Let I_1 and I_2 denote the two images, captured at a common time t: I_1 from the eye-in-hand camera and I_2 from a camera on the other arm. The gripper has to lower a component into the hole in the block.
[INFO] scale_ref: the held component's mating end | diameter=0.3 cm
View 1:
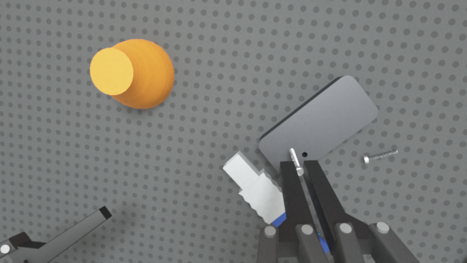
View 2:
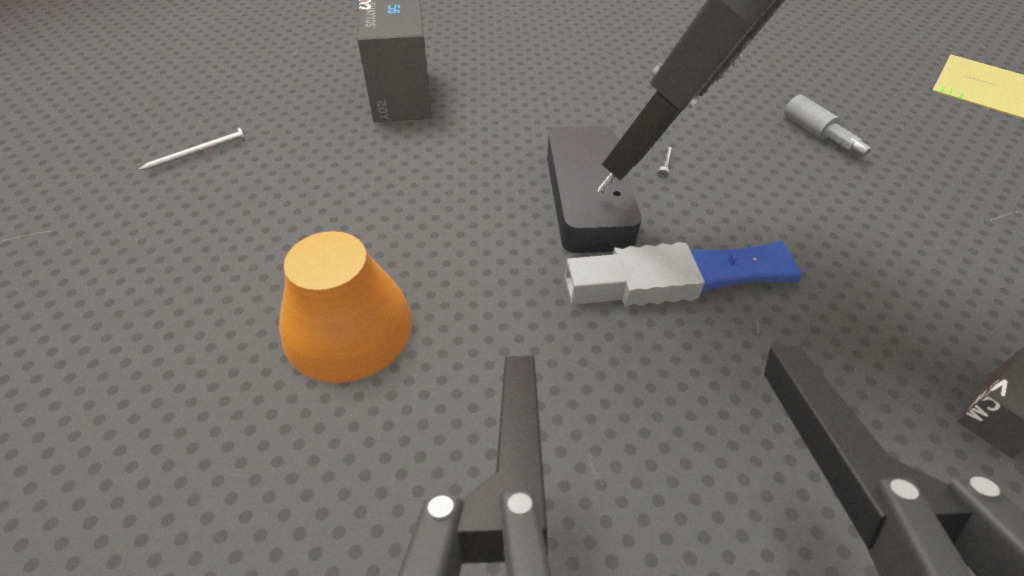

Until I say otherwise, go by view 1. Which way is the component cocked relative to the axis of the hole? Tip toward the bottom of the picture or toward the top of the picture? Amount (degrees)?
up, 22°
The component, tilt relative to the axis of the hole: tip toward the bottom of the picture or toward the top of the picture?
up
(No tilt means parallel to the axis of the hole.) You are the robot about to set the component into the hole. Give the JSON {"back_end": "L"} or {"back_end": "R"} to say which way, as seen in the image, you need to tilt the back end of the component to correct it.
{"back_end": "L"}
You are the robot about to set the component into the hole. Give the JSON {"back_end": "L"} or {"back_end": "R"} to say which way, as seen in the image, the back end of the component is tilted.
{"back_end": "R"}
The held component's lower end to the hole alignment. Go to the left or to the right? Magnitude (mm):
right, 9 mm
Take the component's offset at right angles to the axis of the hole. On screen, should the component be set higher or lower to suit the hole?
lower
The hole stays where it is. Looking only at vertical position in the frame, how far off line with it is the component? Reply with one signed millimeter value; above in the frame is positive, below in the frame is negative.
+4 mm
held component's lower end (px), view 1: [291, 150]
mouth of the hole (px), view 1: [304, 154]
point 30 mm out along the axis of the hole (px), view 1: [312, 168]
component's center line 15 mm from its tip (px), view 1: [296, 165]
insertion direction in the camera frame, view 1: [0.12, -0.16, 0.98]
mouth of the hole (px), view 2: [616, 193]
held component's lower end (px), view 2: [600, 191]
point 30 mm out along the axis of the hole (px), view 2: [627, 136]
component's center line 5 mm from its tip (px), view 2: [606, 183]
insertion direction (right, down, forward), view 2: [-0.01, 0.65, 0.76]
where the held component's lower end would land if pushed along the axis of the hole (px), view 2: [599, 200]
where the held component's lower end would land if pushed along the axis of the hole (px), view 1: [291, 148]
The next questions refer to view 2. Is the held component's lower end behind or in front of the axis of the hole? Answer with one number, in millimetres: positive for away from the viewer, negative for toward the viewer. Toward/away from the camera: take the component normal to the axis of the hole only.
-7
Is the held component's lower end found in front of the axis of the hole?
yes
